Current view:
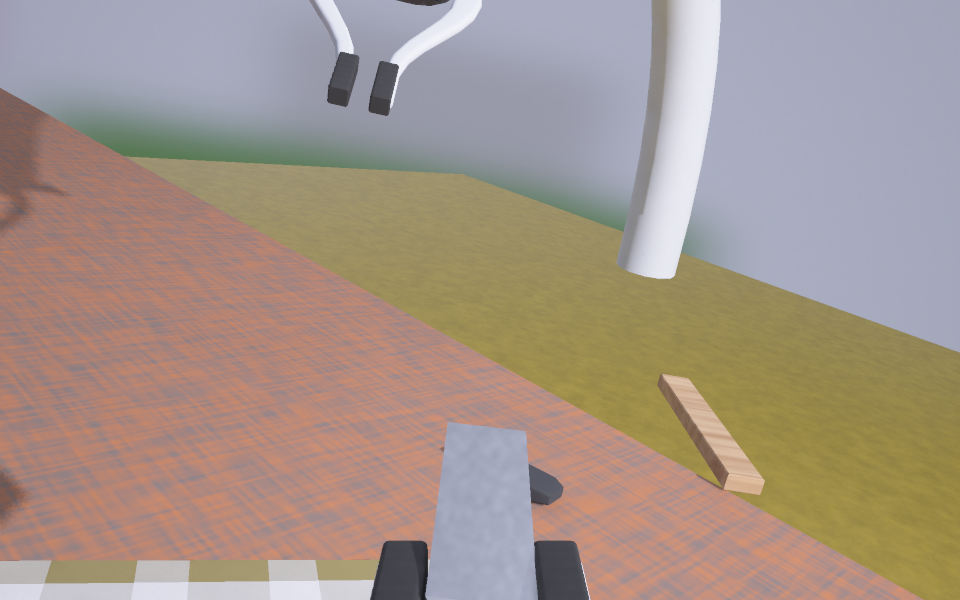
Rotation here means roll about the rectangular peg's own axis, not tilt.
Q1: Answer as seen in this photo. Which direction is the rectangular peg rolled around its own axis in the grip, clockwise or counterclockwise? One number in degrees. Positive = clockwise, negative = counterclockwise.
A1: 7
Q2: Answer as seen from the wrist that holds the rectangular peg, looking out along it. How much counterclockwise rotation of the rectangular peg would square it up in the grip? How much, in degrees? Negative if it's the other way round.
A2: 7
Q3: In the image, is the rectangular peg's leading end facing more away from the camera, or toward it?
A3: away
